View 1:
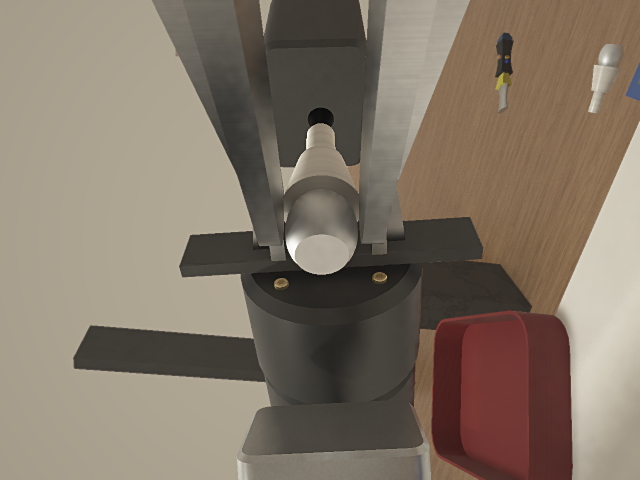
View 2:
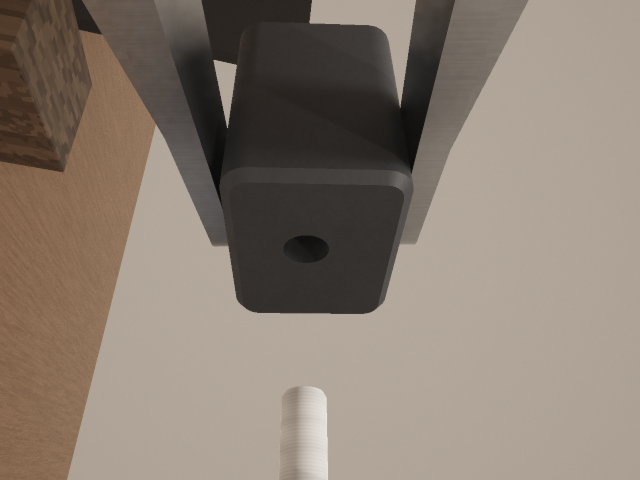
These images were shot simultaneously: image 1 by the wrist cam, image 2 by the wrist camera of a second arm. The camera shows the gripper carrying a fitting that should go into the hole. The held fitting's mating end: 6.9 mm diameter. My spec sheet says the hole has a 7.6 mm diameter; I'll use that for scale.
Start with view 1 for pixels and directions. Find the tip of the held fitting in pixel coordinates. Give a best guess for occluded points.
(320, 134)
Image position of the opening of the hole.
(320, 119)
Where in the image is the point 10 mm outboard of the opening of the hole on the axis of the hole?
(320, 137)
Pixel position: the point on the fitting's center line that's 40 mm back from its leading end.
(321, 242)
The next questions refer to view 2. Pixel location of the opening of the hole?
(306, 249)
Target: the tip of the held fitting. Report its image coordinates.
(303, 394)
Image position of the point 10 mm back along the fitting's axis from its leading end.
(303, 462)
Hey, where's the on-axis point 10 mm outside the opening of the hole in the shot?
(306, 301)
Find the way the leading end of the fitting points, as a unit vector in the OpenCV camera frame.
[-0.01, -0.79, 0.62]
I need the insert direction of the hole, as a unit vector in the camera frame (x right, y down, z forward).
[-0.01, -0.79, 0.62]
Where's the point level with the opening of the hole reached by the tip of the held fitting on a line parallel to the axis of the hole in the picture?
(304, 276)
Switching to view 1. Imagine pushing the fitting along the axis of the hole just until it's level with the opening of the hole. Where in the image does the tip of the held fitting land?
(320, 94)
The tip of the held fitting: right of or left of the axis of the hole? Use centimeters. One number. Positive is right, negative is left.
0.00
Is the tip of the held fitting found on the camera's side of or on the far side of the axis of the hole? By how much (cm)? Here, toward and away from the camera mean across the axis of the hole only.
Camera's side, 0.79 cm
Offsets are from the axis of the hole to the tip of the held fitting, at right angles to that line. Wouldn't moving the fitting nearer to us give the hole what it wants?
No
